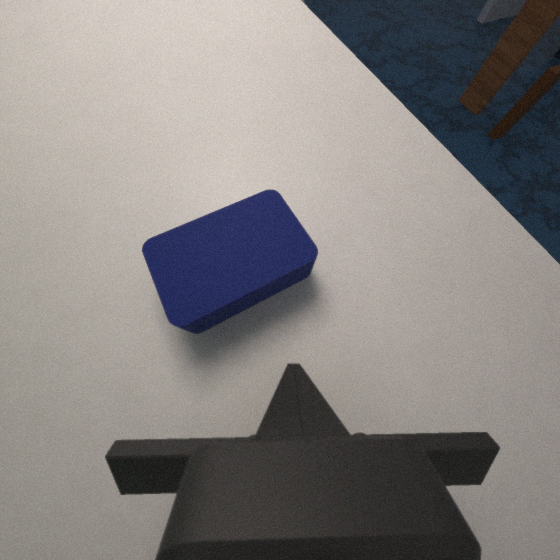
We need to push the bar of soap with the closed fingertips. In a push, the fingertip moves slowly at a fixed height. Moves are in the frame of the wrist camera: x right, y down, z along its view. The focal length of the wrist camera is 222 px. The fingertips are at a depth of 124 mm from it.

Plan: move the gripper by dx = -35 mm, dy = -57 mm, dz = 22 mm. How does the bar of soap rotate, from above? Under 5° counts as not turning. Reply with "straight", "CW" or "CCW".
straight

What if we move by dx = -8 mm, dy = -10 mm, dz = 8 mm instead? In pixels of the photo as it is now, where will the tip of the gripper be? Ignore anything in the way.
(279, 344)
